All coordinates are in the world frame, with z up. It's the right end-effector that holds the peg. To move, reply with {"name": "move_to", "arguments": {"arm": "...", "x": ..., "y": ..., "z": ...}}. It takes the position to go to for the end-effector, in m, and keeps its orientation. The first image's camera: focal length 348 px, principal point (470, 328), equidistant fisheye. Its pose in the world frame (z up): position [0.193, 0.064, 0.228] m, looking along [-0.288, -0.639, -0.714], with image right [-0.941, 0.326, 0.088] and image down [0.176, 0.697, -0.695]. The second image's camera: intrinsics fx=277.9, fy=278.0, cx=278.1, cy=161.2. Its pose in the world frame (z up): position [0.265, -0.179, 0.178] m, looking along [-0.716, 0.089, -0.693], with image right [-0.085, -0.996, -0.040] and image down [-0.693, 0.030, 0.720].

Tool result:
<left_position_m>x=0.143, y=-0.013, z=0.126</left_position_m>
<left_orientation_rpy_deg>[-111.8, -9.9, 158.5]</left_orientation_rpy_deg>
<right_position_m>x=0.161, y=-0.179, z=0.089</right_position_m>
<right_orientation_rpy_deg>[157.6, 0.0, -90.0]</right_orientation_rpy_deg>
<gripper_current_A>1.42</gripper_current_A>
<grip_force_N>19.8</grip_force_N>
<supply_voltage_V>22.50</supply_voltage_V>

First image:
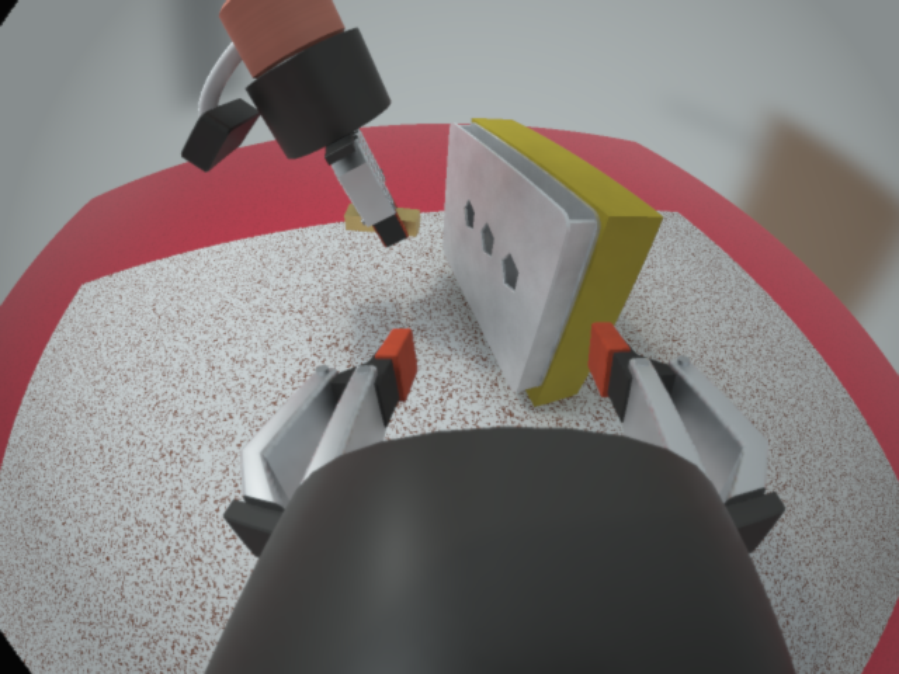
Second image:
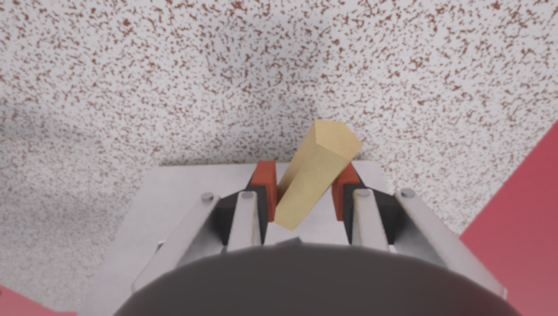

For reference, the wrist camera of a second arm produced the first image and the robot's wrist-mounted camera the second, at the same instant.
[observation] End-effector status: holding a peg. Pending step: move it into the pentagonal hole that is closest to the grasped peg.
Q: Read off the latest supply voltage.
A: 22.50 V
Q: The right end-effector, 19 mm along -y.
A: {"name": "move_to", "arguments": {"arm": "right", "x": 0.161, "y": -0.198, "z": 0.089}}
